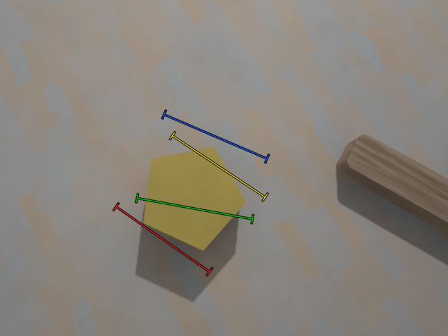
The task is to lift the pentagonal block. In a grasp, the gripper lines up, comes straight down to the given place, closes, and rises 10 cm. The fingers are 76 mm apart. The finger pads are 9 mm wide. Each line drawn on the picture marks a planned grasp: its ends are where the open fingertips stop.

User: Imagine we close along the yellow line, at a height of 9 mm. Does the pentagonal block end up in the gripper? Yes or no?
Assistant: No
